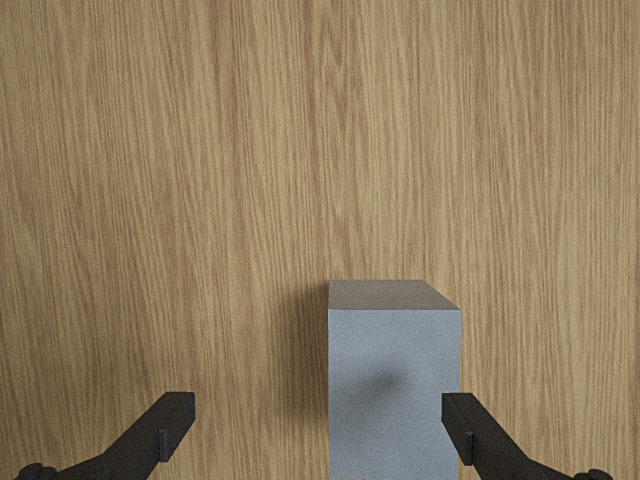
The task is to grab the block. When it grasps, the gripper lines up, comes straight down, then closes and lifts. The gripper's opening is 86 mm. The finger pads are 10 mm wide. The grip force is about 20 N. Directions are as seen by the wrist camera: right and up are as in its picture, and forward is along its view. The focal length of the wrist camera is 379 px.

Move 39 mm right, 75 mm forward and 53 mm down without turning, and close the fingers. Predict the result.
A finger catches its edge, and pushes it aside.

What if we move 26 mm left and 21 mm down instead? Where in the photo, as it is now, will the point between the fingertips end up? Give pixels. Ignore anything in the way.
(241, 464)

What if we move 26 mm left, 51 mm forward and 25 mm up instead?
(263, 308)

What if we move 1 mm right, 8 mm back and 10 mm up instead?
(318, 385)
